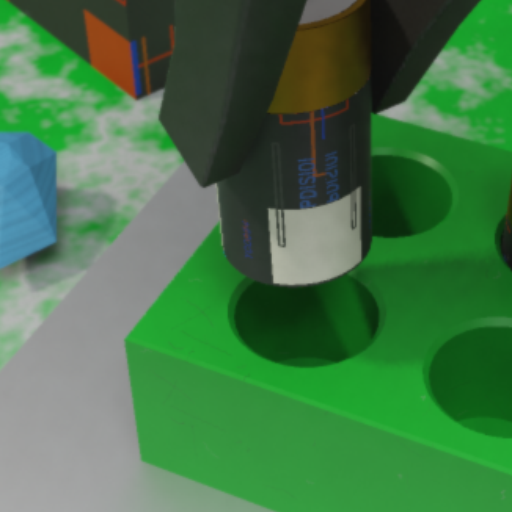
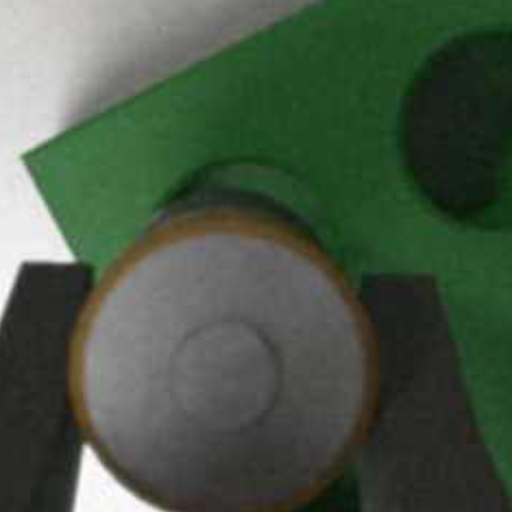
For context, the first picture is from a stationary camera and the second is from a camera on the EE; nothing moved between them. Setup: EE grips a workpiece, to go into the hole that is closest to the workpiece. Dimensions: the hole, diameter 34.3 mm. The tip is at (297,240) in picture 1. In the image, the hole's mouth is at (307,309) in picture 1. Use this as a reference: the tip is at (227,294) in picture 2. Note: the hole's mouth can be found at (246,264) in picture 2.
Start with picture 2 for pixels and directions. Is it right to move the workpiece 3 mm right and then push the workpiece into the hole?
Not yet. Tilt the workpiece's back end 3.8 deg down in the image, pivoting on its tip. Then make that move, and guide it straight in.
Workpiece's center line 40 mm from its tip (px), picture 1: (288,83)
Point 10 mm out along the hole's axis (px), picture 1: (307,278)
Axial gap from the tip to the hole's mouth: 24 mm
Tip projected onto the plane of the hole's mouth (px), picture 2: (228,266)
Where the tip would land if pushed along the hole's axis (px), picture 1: (297,316)

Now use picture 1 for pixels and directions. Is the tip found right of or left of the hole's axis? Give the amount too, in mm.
Left, 2 mm
